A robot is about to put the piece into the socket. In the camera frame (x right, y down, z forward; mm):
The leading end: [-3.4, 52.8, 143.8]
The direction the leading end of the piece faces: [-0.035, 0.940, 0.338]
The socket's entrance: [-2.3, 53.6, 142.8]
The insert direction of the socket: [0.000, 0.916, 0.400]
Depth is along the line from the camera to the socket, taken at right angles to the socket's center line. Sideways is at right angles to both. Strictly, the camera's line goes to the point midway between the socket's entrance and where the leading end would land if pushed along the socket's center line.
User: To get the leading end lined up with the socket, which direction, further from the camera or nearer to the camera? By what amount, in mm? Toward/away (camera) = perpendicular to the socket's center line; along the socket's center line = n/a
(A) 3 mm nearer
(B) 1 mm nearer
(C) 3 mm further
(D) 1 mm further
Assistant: B
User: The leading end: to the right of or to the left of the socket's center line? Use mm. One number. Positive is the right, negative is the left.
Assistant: -1
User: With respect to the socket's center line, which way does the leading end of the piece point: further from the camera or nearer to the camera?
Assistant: Nearer
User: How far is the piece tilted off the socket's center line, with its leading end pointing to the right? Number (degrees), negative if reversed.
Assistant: -2
